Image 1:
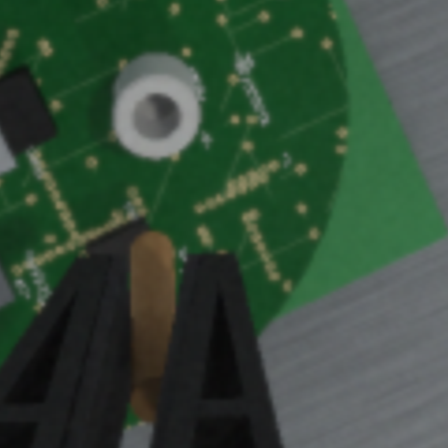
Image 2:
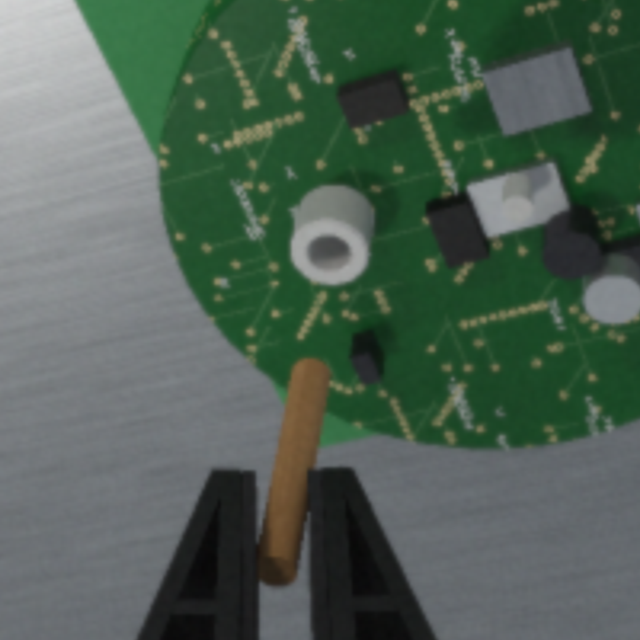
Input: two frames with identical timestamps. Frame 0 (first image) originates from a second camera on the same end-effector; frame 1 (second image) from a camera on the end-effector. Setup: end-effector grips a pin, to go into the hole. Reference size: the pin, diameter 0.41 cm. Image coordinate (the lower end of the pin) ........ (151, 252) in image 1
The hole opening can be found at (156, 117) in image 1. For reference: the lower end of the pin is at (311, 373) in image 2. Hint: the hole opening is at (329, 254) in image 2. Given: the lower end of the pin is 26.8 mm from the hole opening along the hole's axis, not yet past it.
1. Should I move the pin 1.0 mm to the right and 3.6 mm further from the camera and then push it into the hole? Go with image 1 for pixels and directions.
Not yet. That move goes the wrong way. Move the pin 1.0 mm to the right and 3.6 mm nearer to the camera. Then guide it straight in.
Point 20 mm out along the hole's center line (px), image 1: (159, 187)
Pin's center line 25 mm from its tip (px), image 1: (155, 377)
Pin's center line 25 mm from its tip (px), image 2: (280, 542)
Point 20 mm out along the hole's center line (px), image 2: (309, 359)
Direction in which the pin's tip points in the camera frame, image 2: [0.12, -0.64, 0.76]
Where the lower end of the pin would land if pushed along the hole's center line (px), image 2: (337, 229)
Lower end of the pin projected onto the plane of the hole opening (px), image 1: (148, 150)
